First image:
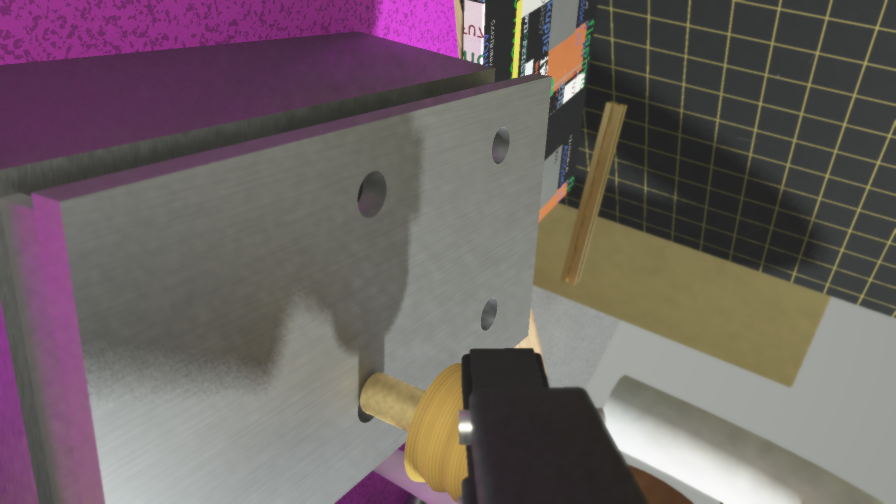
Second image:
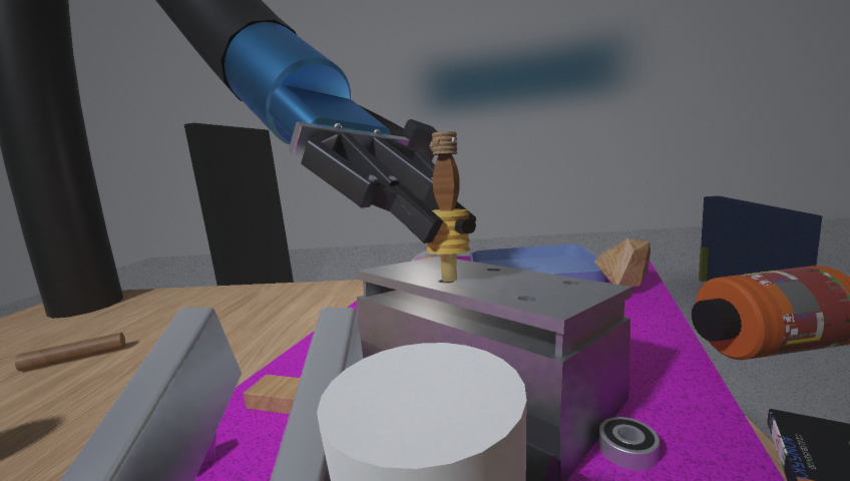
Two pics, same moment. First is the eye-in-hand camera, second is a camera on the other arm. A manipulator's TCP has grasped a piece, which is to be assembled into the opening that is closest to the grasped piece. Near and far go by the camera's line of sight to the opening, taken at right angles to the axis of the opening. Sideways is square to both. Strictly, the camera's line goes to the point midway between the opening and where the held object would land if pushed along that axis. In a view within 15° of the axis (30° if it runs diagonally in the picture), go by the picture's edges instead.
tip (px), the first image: (372, 391)
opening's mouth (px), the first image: (371, 402)
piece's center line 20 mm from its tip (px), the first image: (451, 426)
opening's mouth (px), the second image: (446, 281)
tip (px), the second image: (449, 279)
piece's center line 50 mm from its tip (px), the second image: (446, 193)
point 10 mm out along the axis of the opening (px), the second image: (446, 264)
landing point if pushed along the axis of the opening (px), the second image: (449, 280)
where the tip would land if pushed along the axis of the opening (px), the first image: (371, 391)
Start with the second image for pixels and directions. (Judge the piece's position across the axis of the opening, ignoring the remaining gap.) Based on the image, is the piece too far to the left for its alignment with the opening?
No
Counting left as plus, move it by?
2 mm
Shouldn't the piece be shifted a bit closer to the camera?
Yes
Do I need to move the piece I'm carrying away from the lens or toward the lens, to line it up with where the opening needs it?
I need to move it toward the lens.
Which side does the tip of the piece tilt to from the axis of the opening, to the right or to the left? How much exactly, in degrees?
right, 2 degrees
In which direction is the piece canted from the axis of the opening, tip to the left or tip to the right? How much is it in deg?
right, 2 degrees
